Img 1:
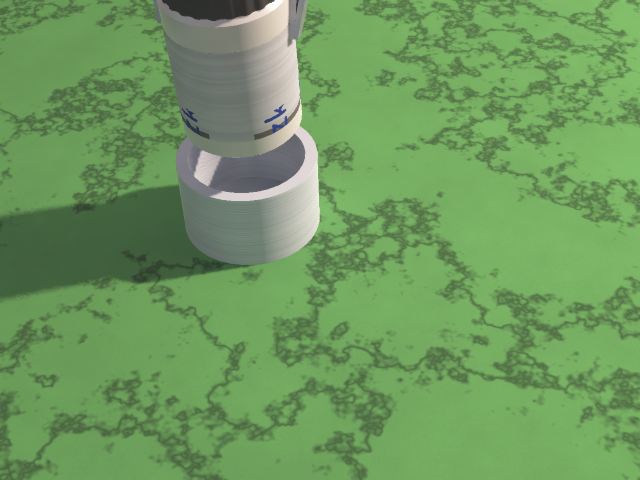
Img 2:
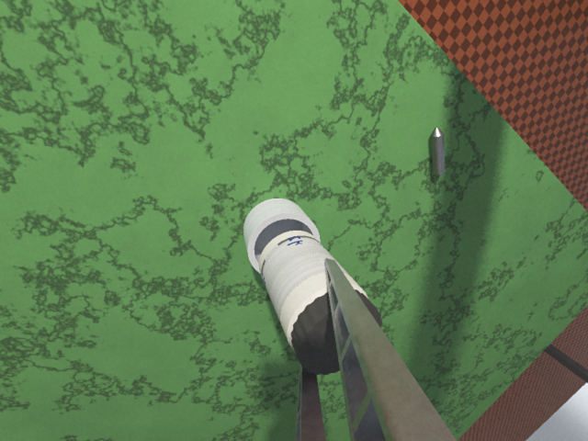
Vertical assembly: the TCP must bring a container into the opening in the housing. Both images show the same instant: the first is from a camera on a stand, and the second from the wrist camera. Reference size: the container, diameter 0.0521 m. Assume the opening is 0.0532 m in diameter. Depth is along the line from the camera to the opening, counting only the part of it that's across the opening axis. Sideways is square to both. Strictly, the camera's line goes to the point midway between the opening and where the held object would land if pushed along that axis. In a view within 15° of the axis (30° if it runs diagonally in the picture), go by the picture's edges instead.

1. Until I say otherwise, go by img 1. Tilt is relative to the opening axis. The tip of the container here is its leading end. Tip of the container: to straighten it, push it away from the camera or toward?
Toward
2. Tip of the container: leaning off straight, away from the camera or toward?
Away
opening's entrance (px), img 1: (246, 155)
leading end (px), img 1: (243, 120)
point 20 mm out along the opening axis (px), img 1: (243, 118)
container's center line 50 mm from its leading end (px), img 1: (228, 25)
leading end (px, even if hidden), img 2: (290, 258)
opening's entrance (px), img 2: (285, 247)
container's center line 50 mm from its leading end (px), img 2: (317, 301)
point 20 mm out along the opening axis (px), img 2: (291, 259)
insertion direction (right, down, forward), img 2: [-0.27, -0.39, 0.88]
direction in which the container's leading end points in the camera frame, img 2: [-0.35, -0.40, 0.85]
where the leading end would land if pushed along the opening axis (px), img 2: (284, 247)
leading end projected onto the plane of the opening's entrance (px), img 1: (246, 154)
